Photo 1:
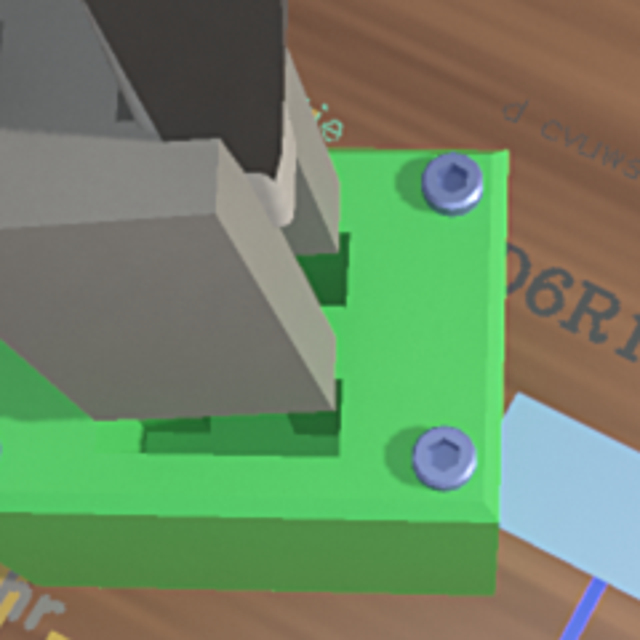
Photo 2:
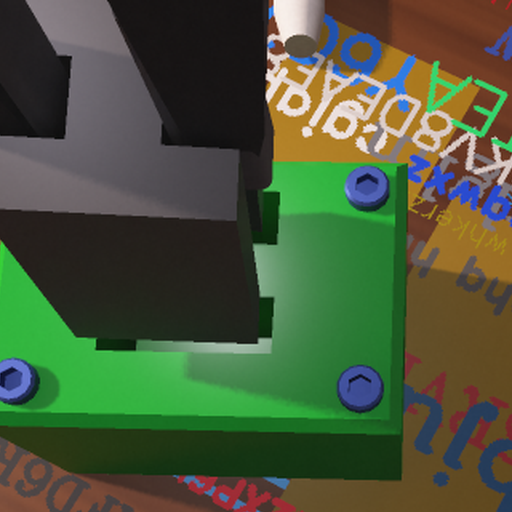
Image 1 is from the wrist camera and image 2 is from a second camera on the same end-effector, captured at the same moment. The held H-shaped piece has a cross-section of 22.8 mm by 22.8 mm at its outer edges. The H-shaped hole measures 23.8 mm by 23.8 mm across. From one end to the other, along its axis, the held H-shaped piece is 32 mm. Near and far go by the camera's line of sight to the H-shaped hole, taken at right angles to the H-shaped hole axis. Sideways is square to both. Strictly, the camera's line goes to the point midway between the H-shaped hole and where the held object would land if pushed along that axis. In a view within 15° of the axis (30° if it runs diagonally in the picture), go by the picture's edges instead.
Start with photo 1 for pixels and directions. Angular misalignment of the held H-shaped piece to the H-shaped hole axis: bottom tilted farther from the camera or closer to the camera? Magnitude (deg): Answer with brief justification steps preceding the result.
If it were straight, the held H-shaped piece would be seen about 30° from end-on
It's seen about 33° from end-on
Its rear end leans 33 - 30 = 3° farther from the camera, so its bottom points closer to the camera
=> 3° closer

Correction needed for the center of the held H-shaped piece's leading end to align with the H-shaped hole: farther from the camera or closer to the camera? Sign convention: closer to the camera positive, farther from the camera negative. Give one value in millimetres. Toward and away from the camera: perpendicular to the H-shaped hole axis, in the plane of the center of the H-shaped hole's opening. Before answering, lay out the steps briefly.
Photo 1: bottom at (218, 301), H-shaped hole at (224, 340)
Photo 2: bottom at (172, 257), H-shaped hole at (189, 269)
Let g be the gap along the axis, d the offset away from photo 1's camera, and s the offset to the right in photo 1
s ≈ 1.1 mm
In photo 1 it looks 3.4 mm out along the axis: 0.47 g + 0.88 d - 0.01 s = 3.4
In photo 2 it looks 2.3 mm out along the axis: 0.49 g - 0.87 d + 0.07 s = 2.3
Solving: g = 5.9 mm, d = 0.7 mm
=> 0.7

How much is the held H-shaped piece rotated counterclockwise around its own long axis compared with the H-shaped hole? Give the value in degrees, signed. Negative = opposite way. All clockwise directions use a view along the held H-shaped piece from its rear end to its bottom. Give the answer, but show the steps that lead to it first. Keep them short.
Across its bottom, its midline runs from (103, 308) to (337, 294)
Matched to the H-shaped hole, that would run from (103, 306) to (337, 297)
So it's rolled about 1° counterclockwise
=> 1
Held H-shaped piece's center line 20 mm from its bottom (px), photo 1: (132, 177)
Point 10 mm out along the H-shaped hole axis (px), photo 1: (200, 291)
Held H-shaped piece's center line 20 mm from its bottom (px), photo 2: (142, 173)
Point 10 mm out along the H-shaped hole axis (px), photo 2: (169, 234)
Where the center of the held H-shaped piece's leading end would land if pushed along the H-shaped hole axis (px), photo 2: (184, 277)
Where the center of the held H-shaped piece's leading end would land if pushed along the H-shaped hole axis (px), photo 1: (231, 329)

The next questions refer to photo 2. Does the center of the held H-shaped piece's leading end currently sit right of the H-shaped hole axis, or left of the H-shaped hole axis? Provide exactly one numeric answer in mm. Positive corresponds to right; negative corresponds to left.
-1.1

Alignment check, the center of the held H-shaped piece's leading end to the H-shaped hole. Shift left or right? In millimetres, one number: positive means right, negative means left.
1.1
